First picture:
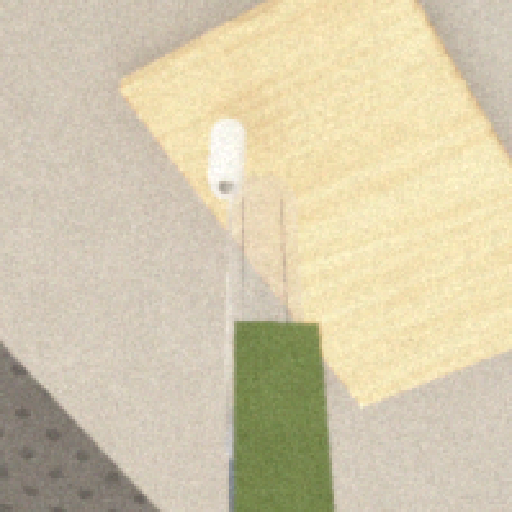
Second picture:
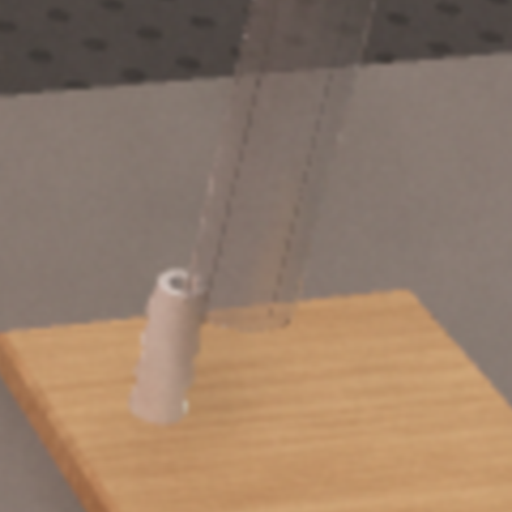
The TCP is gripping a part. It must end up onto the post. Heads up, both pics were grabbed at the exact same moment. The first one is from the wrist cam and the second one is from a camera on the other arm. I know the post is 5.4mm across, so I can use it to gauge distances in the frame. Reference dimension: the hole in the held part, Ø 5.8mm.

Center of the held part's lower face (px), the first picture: (262, 201)
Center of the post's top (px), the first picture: (226, 187)
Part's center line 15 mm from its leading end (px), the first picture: (263, 265)
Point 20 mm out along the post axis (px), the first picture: (221, 278)
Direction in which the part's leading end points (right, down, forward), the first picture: [0.05, -0.54, 0.84]
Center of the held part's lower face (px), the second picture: (238, 305)
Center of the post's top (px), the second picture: (182, 283)
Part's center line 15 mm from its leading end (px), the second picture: (275, 156)
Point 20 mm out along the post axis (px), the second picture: (223, 88)
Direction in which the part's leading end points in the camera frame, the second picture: [-0.08, 0.83, 0.55]
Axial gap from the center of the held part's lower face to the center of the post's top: 0.3 mm
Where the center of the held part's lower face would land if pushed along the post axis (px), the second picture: (238, 308)
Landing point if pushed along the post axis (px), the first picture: (262, 199)
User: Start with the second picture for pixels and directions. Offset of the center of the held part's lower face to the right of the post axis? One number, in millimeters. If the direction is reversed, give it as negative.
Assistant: 5.2
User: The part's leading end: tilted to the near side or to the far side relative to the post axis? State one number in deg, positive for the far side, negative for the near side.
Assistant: -2
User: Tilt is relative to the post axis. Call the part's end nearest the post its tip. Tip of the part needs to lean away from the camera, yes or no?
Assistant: Yes
